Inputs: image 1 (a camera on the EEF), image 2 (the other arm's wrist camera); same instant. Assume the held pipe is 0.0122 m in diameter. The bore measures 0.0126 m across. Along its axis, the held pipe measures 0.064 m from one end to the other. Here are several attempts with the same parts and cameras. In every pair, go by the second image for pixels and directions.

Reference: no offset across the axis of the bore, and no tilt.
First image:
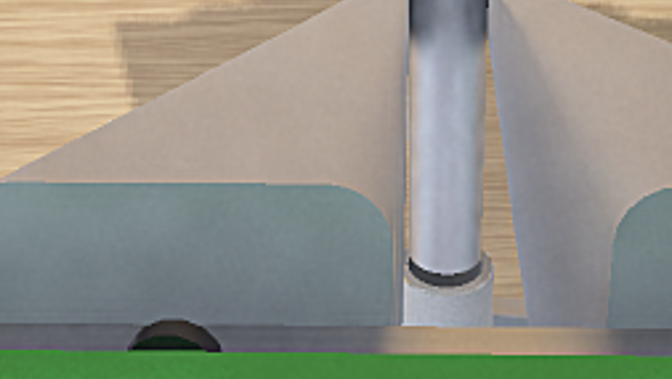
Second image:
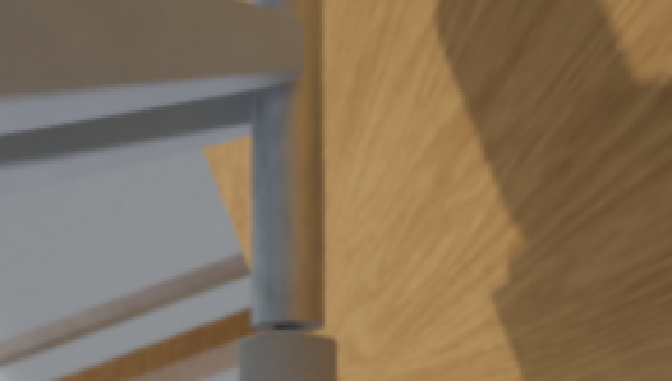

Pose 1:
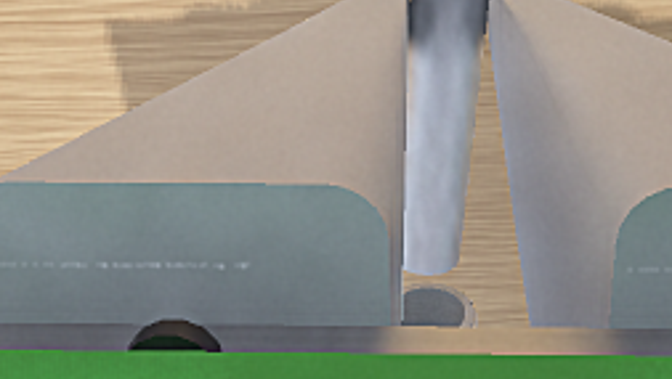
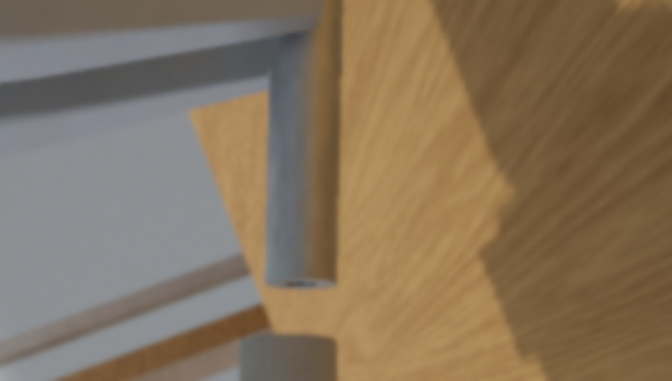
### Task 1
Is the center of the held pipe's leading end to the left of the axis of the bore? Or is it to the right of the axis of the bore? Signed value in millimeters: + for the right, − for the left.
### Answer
2.2
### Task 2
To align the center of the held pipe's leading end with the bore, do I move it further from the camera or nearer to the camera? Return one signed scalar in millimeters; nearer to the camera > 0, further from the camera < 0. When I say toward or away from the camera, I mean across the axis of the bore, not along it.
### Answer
0.9
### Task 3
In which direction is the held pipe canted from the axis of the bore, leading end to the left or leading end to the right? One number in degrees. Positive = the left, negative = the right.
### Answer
1
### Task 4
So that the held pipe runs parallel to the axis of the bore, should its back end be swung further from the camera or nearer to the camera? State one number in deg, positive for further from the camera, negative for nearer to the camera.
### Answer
5
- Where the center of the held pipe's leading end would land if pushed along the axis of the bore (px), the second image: (301, 342)

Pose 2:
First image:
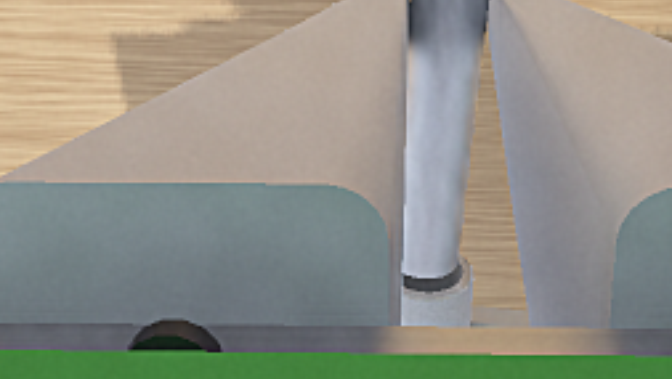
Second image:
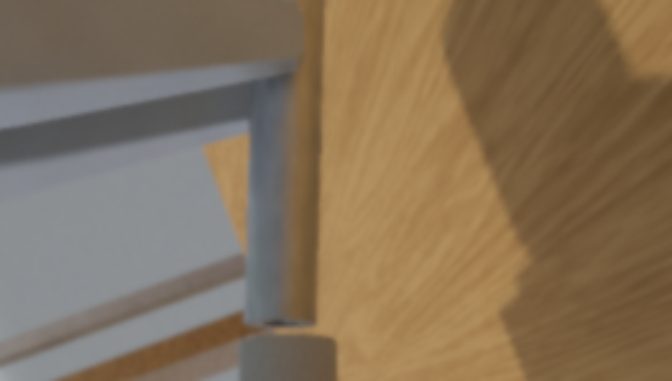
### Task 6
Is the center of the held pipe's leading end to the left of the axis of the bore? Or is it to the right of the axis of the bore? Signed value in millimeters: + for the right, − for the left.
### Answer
-1.3
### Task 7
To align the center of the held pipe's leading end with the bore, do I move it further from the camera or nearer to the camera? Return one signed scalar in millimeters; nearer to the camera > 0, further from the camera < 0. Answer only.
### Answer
0.7
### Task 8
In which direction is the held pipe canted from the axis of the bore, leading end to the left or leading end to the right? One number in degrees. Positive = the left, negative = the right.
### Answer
2
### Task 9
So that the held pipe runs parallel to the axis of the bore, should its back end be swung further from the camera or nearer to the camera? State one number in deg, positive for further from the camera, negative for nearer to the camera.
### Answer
3
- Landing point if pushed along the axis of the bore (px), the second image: (280, 342)

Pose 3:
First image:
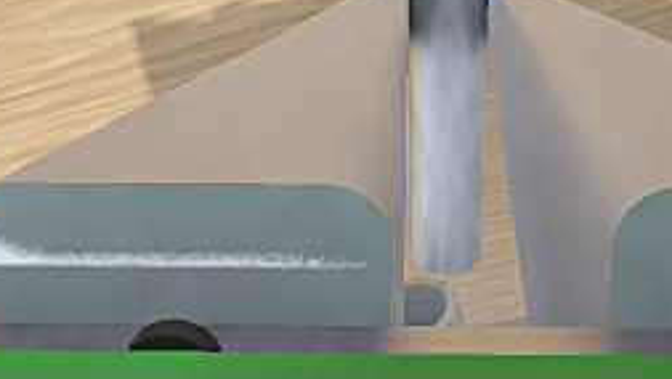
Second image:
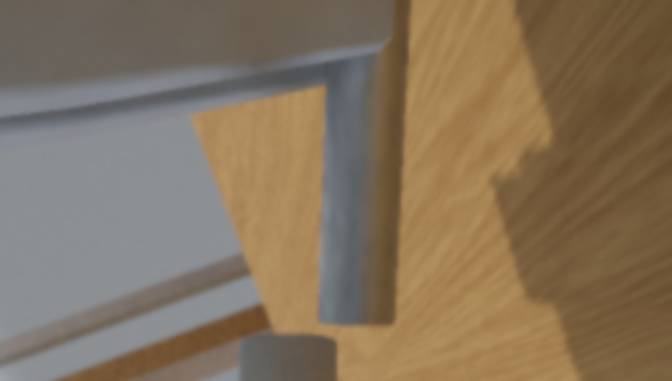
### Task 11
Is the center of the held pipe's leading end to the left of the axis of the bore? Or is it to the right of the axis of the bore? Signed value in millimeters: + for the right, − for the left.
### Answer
11.0
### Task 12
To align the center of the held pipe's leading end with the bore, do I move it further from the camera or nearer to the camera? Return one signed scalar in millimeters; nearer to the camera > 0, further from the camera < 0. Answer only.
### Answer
-6.1
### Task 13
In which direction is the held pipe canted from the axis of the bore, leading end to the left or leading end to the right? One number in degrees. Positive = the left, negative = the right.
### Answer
2
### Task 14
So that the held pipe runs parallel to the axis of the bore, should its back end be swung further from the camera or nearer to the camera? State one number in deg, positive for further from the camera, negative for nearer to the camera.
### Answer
15
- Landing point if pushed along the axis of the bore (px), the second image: (356, 334)

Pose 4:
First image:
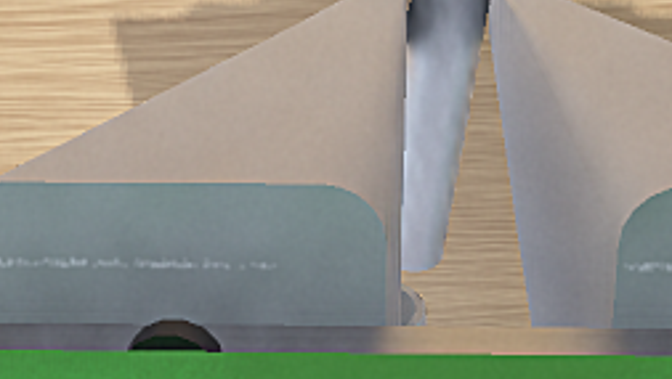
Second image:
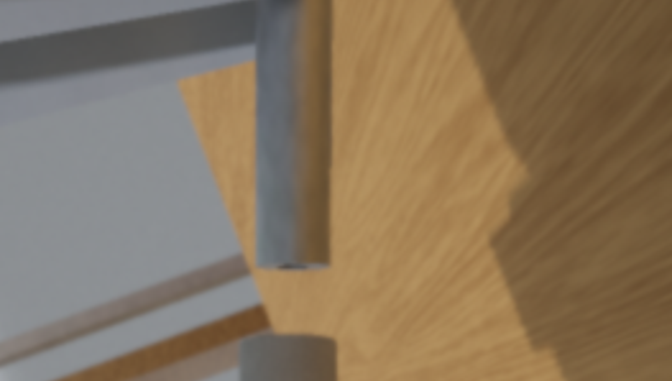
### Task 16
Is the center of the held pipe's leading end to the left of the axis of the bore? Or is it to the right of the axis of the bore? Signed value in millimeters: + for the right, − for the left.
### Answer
0.8
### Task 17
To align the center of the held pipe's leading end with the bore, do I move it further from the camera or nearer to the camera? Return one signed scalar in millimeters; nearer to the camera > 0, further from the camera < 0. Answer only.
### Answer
-4.8
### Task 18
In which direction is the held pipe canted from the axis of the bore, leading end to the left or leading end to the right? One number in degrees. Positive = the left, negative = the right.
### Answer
0
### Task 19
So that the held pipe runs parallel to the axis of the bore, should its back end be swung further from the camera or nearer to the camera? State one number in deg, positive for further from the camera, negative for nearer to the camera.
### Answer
9
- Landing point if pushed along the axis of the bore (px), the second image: (292, 336)
